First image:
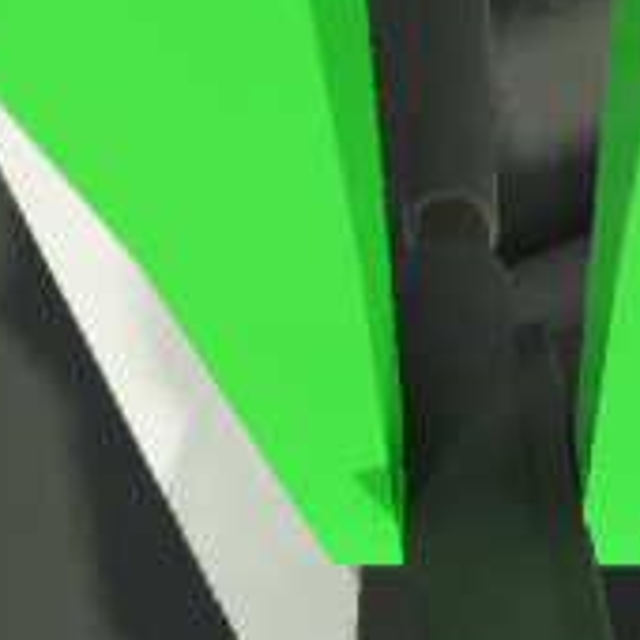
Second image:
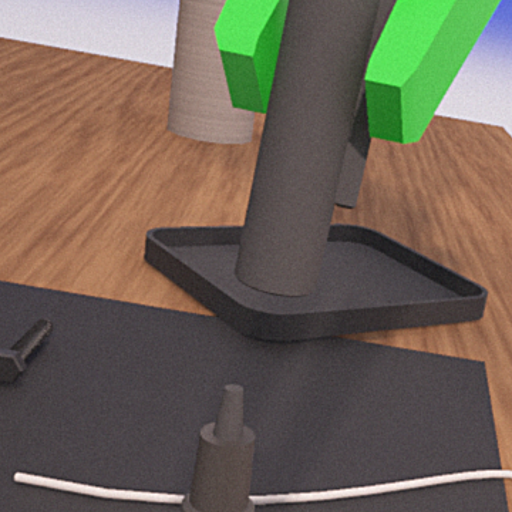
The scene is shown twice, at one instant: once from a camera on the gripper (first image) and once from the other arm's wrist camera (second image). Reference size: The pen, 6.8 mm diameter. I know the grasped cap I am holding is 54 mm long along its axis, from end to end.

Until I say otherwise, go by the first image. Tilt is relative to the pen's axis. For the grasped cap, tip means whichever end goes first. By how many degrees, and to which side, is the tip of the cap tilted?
4° to the left

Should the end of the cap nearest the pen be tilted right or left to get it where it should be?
right

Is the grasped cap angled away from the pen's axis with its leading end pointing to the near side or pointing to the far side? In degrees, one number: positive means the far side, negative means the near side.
1

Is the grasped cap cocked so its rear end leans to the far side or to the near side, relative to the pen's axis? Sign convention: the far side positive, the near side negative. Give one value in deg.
-1

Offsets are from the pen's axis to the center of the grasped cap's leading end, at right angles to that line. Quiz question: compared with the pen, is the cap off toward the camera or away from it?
Toward it

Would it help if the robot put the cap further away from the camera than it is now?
Yes

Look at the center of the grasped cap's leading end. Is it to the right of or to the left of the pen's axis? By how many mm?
0.2 mm left
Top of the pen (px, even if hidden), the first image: (451, 319)
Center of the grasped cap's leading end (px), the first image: (448, 289)
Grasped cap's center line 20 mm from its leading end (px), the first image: (467, 428)
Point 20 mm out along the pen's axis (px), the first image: (452, 454)
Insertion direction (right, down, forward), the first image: [-0.02, -0.59, 0.81]
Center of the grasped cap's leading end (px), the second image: (274, 282)
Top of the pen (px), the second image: (234, 388)
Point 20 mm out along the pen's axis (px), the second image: (257, 216)
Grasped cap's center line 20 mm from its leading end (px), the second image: (310, 114)
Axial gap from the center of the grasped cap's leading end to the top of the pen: 10.3 mm
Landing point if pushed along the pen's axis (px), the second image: (263, 362)
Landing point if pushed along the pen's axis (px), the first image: (448, 225)
